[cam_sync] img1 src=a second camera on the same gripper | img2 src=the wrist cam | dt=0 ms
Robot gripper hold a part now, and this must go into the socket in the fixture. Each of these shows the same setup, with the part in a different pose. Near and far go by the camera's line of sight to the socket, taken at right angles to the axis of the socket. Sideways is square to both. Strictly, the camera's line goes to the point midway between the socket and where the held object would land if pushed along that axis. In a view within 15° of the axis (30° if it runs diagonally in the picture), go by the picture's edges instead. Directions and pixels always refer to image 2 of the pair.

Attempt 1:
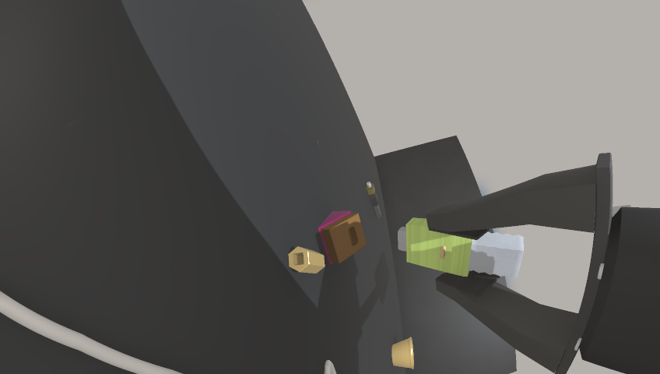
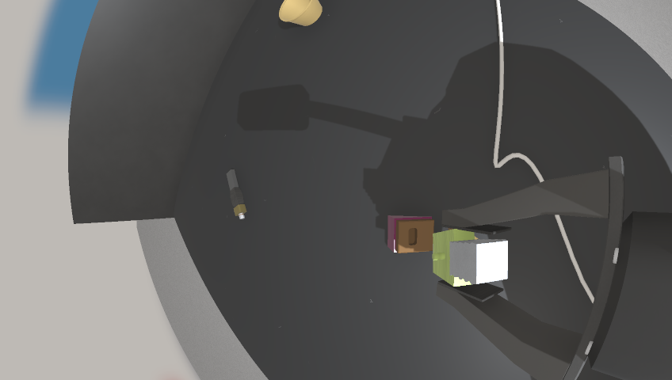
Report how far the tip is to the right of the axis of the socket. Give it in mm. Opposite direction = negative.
4.5
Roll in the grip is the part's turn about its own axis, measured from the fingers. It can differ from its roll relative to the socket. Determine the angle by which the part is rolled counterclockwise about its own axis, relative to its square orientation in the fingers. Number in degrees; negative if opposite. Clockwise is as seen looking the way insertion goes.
1
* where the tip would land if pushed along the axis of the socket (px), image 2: [417, 239]
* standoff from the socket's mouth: 48.9 mm

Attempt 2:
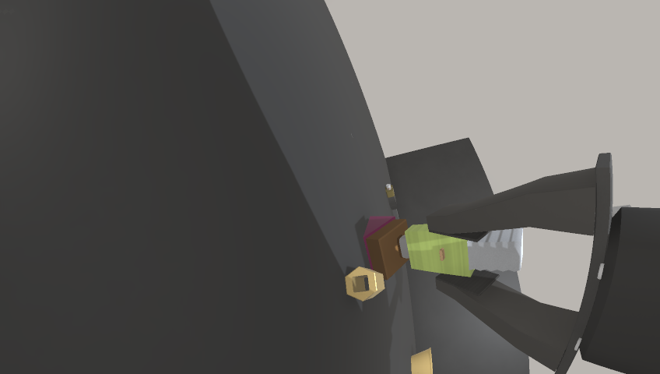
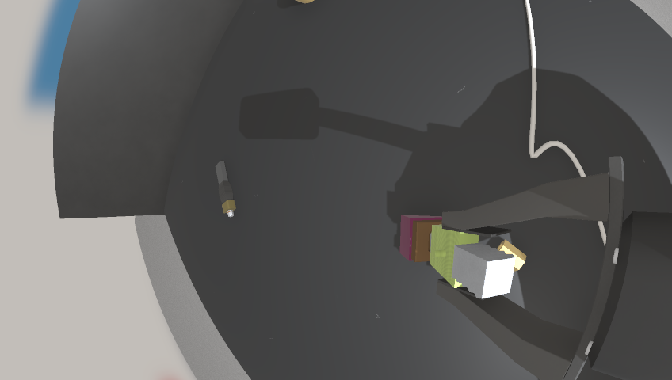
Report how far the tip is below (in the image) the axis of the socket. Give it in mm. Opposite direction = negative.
0.0
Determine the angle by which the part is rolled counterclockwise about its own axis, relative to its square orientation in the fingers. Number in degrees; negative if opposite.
0
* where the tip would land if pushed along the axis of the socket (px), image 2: [433, 241]
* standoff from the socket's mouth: 1.7 mm

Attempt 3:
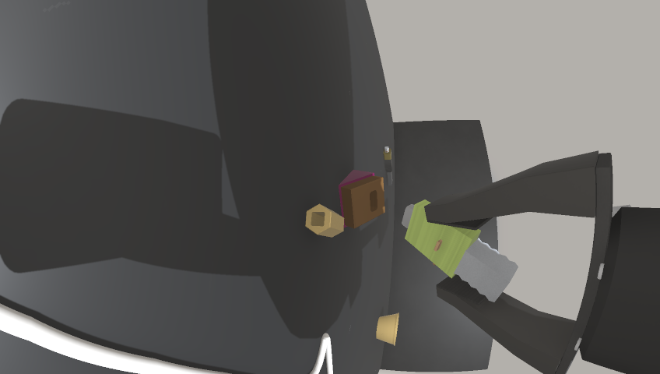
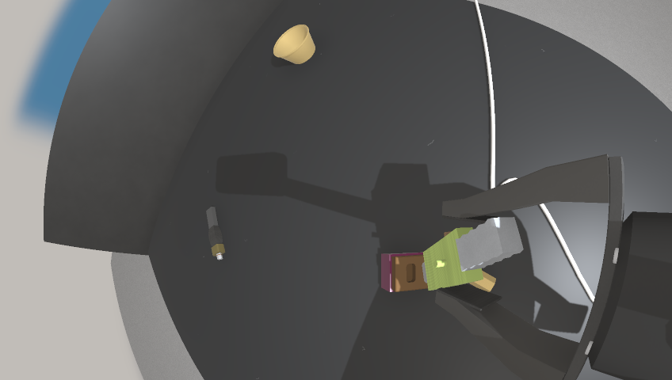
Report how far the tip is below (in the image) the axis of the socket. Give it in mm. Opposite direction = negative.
-3.3
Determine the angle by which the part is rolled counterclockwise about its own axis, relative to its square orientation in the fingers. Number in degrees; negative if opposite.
-3
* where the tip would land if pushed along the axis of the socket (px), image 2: [411, 269]
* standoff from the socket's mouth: 30.5 mm
